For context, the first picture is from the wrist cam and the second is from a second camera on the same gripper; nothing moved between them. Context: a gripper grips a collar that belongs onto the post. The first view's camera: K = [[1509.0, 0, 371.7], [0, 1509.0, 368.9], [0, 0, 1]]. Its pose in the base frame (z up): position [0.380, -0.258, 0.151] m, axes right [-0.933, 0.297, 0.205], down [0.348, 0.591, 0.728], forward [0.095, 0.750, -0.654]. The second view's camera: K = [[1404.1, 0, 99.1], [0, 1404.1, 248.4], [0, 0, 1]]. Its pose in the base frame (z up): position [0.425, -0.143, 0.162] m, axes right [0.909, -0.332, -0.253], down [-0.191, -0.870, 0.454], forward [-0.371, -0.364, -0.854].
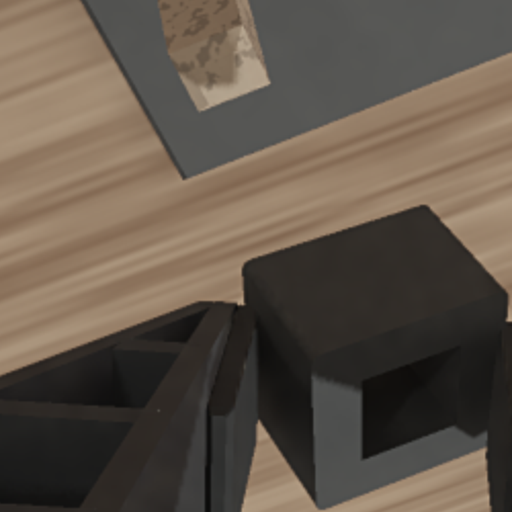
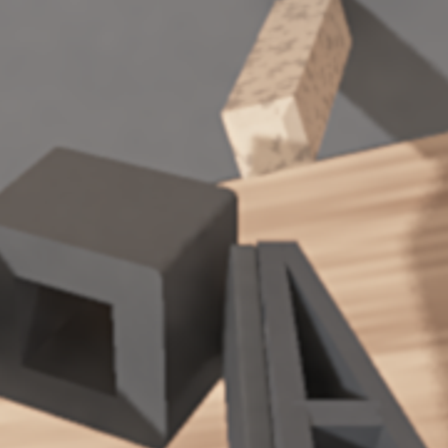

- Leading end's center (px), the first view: [337, 309]
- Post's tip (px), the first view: [222, 78]
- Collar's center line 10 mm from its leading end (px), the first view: [404, 395]
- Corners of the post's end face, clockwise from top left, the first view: [190, 69], [235, 51], [253, 87], [209, 104]
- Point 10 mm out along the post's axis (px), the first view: [240, 157]
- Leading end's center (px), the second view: [146, 254]
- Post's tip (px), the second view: [265, 144]
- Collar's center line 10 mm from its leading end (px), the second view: [72, 329]
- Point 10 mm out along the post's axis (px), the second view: [246, 193]
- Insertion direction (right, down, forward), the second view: [0.25, -0.45, 0.85]
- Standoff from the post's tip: 25.4 mm
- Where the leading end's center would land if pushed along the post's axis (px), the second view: [213, 118]
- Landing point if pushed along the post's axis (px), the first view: [278, 92]
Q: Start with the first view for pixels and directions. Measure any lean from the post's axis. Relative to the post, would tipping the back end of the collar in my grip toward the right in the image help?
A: No
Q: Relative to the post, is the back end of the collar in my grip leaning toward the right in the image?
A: Yes
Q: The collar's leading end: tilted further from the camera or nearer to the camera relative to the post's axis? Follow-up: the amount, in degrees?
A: Further, 2.4°
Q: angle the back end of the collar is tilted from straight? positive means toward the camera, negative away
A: +2.4°
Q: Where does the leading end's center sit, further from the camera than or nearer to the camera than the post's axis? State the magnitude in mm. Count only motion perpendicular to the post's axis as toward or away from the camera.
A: Further, 2.7 mm
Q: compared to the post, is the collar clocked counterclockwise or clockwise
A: clockwise
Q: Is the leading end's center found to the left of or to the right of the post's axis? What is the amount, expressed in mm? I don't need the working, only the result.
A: Right, 4.2 mm
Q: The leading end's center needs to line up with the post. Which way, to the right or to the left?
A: Left
